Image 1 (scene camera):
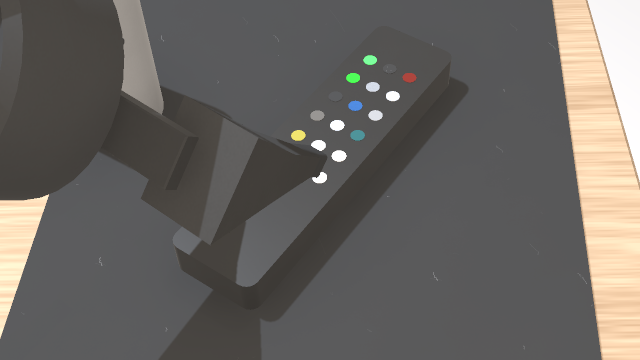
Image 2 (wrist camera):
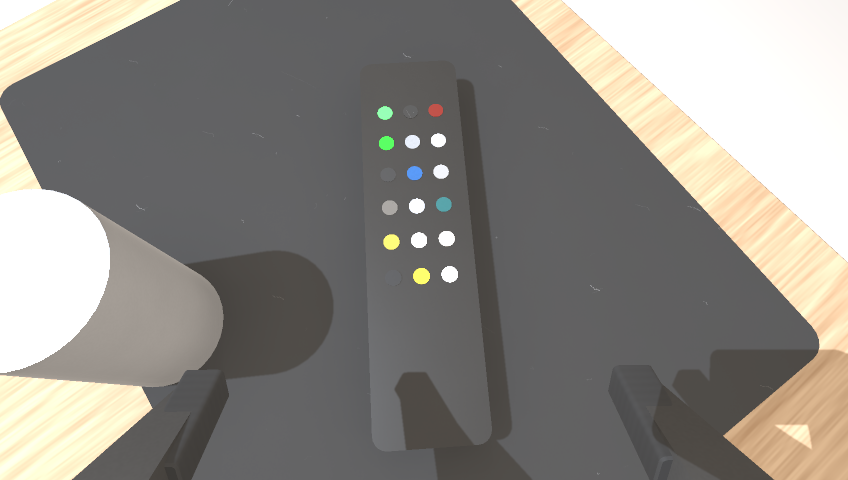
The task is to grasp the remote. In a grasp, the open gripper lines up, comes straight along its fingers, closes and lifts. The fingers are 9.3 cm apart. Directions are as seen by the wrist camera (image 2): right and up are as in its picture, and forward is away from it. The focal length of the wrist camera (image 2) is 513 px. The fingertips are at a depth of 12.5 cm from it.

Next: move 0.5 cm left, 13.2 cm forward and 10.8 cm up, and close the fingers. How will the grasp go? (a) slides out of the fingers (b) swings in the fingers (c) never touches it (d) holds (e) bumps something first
d
